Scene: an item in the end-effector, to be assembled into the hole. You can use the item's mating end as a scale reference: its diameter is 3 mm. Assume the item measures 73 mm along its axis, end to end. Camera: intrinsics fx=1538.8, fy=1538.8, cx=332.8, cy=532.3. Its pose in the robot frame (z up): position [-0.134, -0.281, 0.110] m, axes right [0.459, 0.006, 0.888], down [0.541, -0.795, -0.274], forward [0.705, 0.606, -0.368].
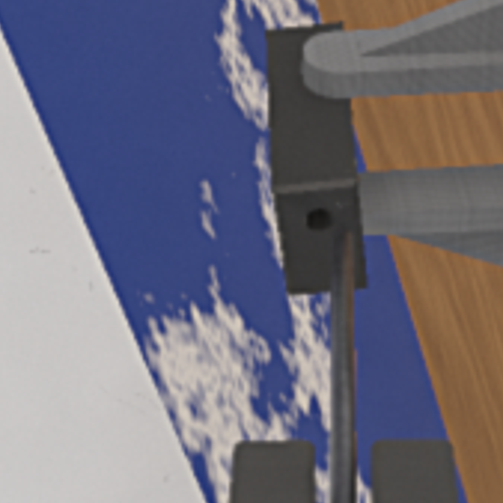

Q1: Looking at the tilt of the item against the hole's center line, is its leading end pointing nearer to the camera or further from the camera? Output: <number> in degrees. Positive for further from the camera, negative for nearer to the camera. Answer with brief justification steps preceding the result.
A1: If it were straight, the item would be seen about 40° from end-on
It's seen about 26° from end-on
Its rear end leans 40 - 26 = 14° nearer to the camera, so its leading end points further from the camera
Final answer: +14

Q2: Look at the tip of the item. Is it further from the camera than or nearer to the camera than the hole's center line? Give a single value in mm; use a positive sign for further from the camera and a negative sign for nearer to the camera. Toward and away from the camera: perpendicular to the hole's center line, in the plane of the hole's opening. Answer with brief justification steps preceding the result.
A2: Leading end at (341, 224), hole at (319, 219)
Gap along the axis ≈ 0.2 mm
Pushed straight in, it lands at (341, 224)
Its miss has a component of 5.8 px further from the camera
Scale that way ≈ 5.72 px/mm
Offset = 5.8 / 5.72 = 1.0 mm
Final answer: +1.0

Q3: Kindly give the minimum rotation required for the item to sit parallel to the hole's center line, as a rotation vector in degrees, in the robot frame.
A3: [4, 1, 13]

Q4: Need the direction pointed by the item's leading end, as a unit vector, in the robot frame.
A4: [0.23, 0.97, -0.12]

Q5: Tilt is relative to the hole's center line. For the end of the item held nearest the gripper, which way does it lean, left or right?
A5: left

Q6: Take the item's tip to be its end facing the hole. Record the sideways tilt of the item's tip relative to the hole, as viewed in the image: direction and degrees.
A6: Right, 2°

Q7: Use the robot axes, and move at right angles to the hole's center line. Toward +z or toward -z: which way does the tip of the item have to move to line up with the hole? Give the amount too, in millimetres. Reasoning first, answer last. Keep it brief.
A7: Move to the right ≈ -3.0 mm, along [0.41, 0.05, 0.91]
Move further from the camera ≈ -1.0 mm, along [0.91, -0.02, -0.41]
z: -3.0 × 0.91 + -1.0 × -0.41 = -2.3 mm
Final answer: -z, 2.3 mm

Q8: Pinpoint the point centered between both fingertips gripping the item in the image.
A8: (343, 494)

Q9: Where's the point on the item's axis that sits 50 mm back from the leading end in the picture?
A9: (343, 428)

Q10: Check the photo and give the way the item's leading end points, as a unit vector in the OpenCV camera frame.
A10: [0.00, -0.61, 0.79]

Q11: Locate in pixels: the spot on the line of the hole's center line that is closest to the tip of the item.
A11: (319, 220)
